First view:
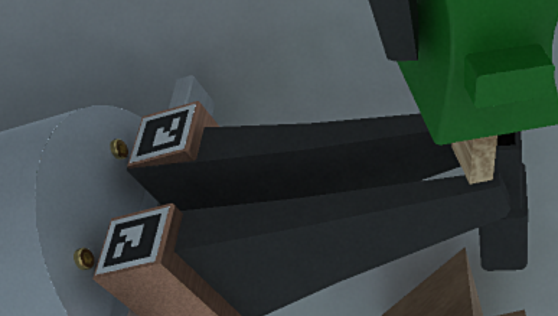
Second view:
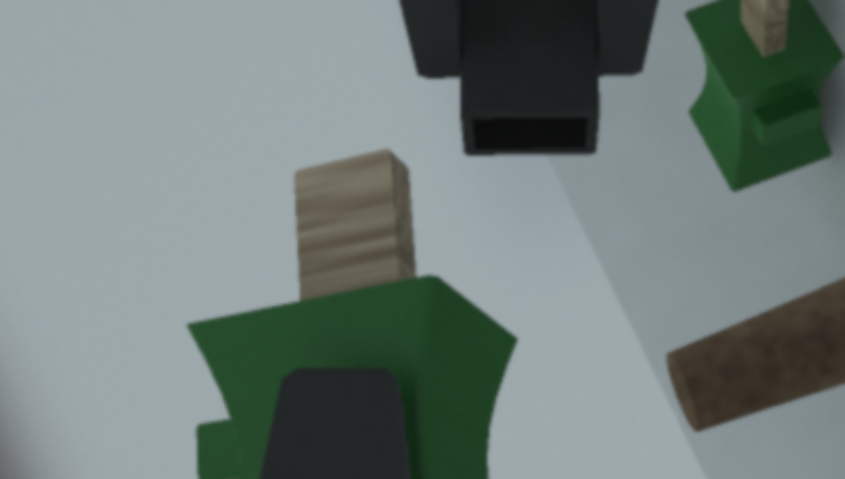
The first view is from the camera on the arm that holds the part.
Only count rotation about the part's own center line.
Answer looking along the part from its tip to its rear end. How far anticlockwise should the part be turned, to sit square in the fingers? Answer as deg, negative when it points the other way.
19

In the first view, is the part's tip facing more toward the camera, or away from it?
away

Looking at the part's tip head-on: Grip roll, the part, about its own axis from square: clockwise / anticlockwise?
clockwise

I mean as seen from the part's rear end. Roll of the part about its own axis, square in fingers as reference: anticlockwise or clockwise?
anticlockwise
